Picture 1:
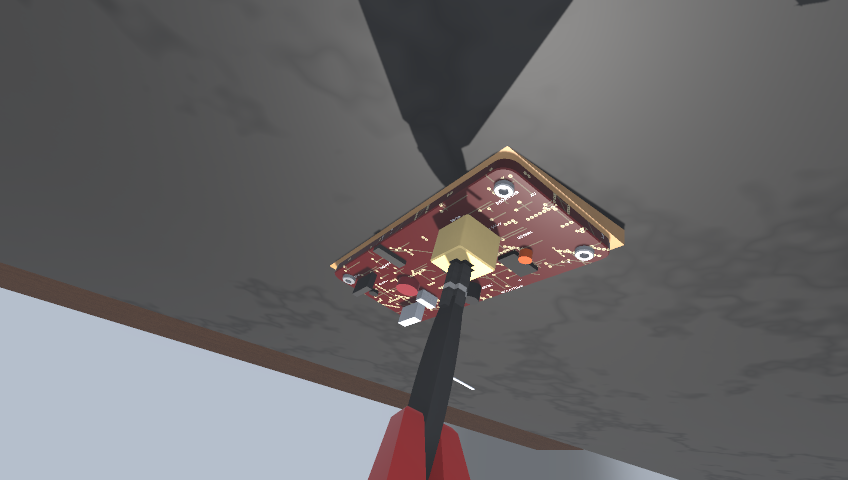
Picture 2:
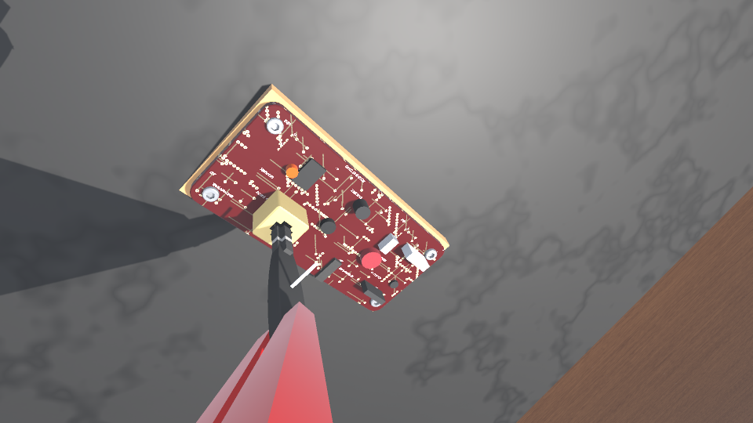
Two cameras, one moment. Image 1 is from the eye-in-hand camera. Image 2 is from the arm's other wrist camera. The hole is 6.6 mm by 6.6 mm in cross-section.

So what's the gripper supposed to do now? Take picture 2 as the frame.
It's lined up and straight, so guide it straight in.
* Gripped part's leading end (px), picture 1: [460, 267]
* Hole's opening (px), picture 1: [461, 266]
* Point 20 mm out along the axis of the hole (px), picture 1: [445, 335]
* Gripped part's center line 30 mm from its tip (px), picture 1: [433, 378]
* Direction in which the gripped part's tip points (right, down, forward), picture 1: [0.26, -0.77, 0.58]
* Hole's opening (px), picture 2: [281, 230]
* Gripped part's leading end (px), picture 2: [281, 232]
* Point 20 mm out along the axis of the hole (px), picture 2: [284, 270]
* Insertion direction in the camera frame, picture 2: [-0.24, -0.52, 0.82]
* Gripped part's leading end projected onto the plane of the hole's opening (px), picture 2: [281, 231]
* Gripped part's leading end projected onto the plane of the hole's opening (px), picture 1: [461, 266]
